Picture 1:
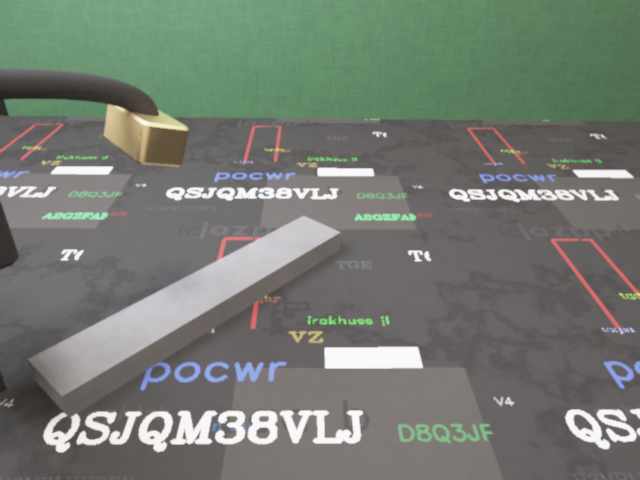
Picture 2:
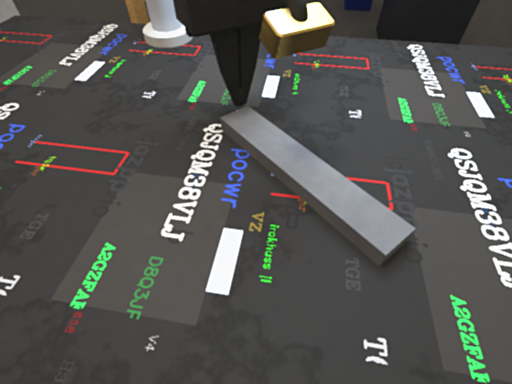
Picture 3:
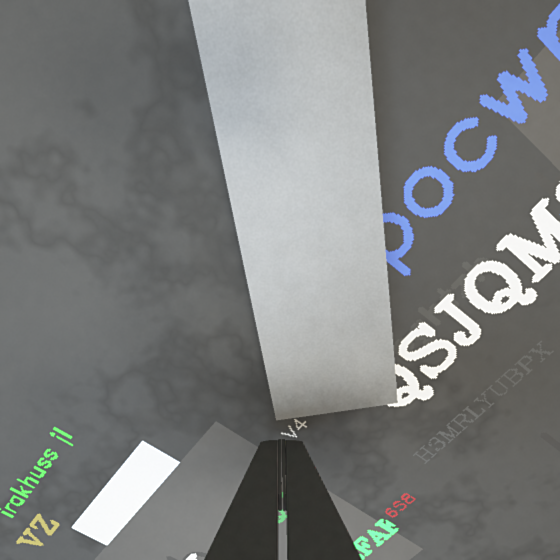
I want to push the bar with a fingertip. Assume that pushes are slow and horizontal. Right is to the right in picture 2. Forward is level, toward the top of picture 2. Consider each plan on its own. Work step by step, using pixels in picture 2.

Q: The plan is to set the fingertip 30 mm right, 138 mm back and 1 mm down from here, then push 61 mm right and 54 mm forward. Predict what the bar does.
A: Center of mass: (300, 169)
Path: (264, 178) to (315, 144)
Looking along the push, its line passes 17 mm left of the center of mass.
Pushing on the left turns it clockwise.
Answer: It slides, and turns clockwise by about 30° (seen from above).

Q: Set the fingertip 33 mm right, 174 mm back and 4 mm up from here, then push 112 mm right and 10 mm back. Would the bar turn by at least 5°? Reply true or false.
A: Center of mass: (300, 169)
Path: (267, 200) to (386, 208)
Looking along the push, its line passes 51 mm right of the center of mass.
Pushing on the right turns it counterclockwise.
Answer: true

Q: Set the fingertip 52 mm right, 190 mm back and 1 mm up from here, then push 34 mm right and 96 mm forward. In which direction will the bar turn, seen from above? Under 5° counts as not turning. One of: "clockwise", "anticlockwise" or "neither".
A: Center of mass: (300, 169)
Path: (287, 216) to (311, 149)
Looking along the push, its line passes 5 mm right of the center of mass.
Pushing on the right turns it counterclockwise.
Answer: anticlockwise

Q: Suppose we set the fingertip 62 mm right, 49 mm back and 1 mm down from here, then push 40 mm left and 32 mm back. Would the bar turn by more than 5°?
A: Center of mass: (300, 169)
Path: (287, 126) to (255, 142)
Looking along the push, its line passes 65 mm right of the center of mass.
Pushing on the right turns it counterclockwise.
Answer: Yes.

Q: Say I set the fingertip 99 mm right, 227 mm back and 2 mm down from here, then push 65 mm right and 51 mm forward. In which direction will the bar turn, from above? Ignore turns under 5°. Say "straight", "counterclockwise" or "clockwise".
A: Center of mass: (300, 169)
Path: (344, 252) to (401, 206)
Looking along the push, its line passes 97 mm right of the center of mass.
Pushing on the right turns it counterclockwise.
Answer: counterclockwise
